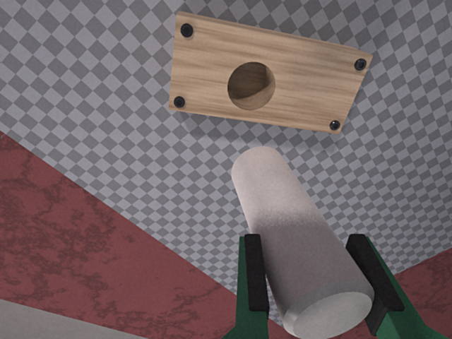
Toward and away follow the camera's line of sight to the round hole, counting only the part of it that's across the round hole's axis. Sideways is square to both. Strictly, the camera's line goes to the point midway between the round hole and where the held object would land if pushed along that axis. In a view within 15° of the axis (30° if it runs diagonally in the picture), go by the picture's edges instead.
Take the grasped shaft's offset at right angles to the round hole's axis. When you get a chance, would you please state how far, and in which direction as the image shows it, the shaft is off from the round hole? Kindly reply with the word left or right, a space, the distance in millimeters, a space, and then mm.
left 13 mm

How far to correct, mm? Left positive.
-13 mm

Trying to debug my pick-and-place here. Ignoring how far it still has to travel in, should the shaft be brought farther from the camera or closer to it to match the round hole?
Closer

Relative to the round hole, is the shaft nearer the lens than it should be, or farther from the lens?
Farther

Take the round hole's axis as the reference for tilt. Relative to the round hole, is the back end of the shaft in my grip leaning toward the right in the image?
Yes

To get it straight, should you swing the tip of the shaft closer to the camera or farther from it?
farther

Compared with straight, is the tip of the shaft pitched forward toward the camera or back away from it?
The tip is pitched forward toward the camera.
